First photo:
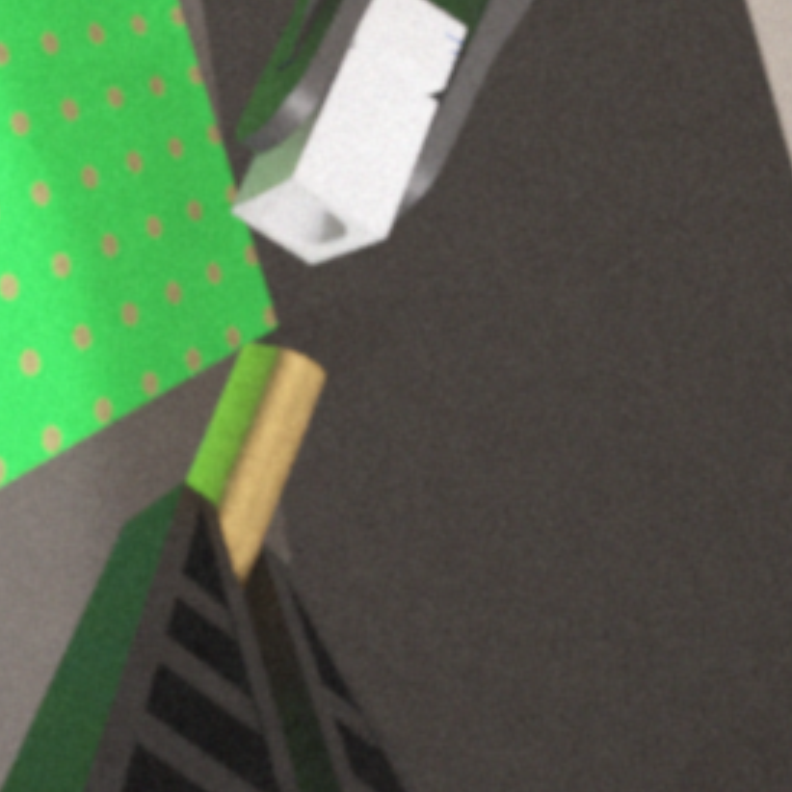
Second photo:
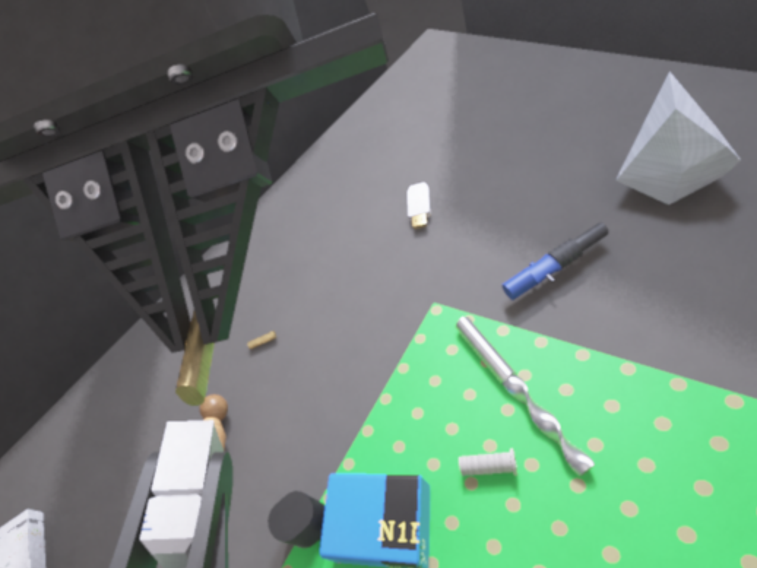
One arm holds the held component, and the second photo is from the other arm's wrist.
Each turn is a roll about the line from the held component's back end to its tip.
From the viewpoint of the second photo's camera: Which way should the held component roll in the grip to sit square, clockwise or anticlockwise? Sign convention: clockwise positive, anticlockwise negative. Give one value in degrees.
0
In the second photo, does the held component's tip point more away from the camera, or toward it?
toward
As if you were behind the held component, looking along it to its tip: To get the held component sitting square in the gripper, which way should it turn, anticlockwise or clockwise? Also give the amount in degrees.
0°
